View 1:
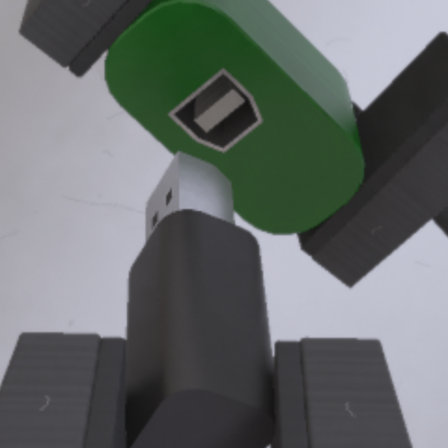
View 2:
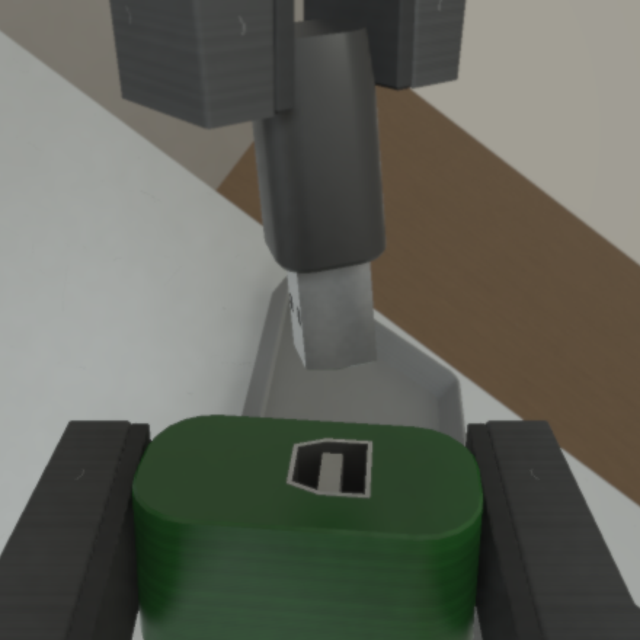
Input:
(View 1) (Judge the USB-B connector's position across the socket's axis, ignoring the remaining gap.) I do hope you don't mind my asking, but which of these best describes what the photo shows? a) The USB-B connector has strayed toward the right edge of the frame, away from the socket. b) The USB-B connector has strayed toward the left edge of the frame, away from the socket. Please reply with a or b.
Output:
b
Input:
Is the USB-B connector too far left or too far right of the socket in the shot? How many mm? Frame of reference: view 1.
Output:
Left, 3.0 mm
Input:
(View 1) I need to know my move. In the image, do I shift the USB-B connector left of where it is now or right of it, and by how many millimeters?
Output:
Right of it, 3.0 mm
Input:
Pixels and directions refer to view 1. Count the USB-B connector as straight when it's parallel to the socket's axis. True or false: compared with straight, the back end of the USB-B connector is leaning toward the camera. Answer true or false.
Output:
false
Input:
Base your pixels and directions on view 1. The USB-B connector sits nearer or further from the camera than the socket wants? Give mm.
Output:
Further, 3.3 mm.
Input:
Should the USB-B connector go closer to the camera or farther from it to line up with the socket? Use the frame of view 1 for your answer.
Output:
Closer
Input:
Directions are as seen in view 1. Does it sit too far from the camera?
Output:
Yes.
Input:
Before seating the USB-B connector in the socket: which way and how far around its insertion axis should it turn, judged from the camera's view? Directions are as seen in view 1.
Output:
clockwise 19°
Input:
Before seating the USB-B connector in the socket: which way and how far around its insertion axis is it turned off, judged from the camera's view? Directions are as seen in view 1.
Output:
counterclockwise 19°
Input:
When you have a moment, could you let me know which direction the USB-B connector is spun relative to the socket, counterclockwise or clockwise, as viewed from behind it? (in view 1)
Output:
Counterclockwise
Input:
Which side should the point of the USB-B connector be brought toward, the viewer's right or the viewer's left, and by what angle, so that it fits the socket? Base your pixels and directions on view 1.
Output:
The viewer's right, 3°
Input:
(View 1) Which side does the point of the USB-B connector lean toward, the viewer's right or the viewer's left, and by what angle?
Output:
The viewer's left, 3°
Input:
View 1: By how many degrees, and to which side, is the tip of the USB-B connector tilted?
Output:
3° to the left
